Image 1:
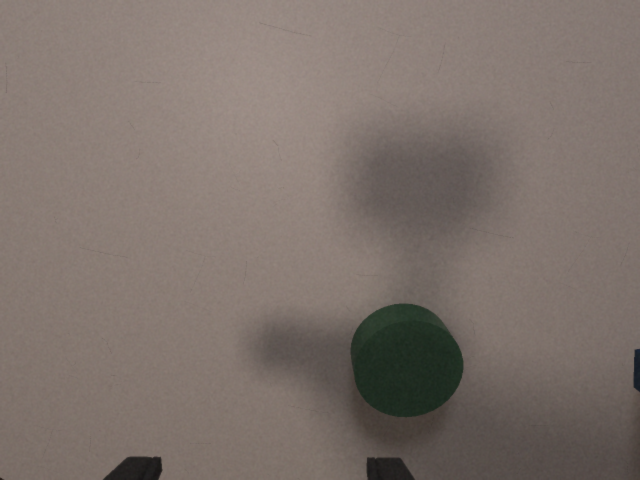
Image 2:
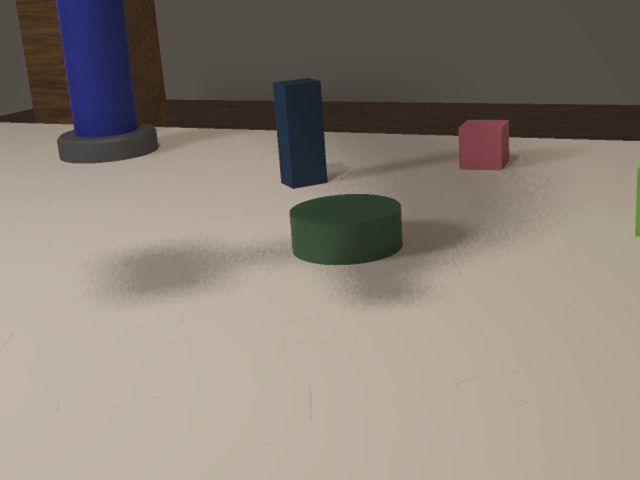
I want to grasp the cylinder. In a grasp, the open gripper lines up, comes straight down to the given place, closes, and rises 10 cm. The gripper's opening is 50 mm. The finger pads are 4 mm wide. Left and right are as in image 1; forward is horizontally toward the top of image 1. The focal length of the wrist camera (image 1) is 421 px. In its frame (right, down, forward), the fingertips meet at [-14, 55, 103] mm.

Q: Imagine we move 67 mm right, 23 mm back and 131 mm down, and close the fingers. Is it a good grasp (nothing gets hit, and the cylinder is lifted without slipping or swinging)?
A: No.

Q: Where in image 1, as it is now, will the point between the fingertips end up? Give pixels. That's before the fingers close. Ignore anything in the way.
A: [409, 314]

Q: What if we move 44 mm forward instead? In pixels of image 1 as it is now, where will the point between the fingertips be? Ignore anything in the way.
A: [257, 294]

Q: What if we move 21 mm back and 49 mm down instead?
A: [280, 407]
